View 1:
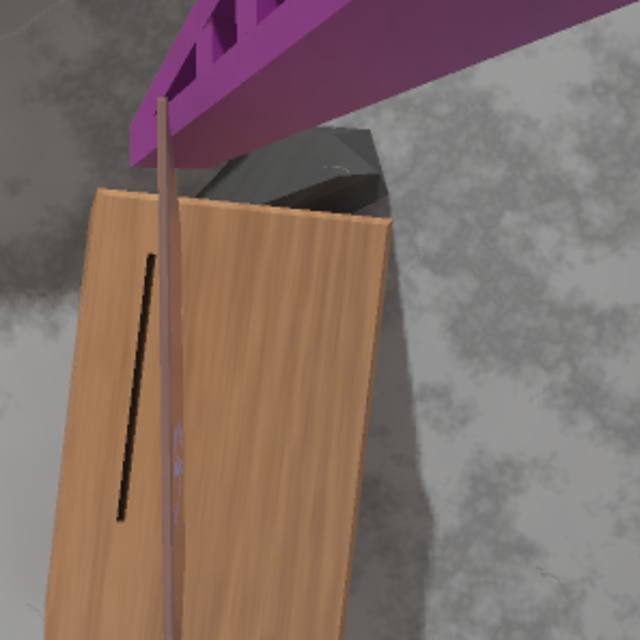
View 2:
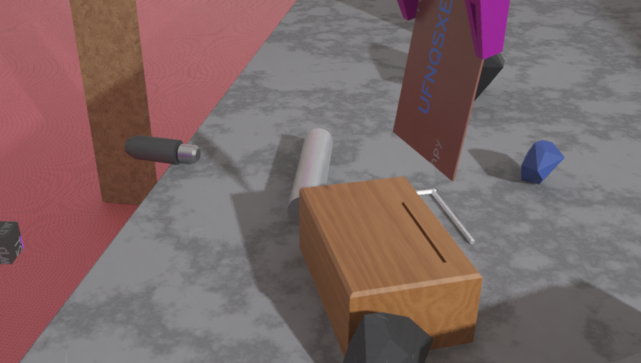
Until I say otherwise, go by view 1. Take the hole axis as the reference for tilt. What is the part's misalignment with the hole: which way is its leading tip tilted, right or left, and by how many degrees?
Right, 8 degrees
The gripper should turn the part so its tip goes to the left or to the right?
So the tip goes to the left.
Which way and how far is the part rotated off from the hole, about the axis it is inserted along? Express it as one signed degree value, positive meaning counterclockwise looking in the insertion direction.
+7°
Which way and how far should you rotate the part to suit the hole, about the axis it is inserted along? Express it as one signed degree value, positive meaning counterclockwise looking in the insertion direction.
-7°
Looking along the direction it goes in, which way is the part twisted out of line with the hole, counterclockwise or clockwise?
It's twisted 7° counterclockwise out of line.
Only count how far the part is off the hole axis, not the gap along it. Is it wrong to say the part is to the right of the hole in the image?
No
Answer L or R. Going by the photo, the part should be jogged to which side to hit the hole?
L
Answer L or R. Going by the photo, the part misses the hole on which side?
R
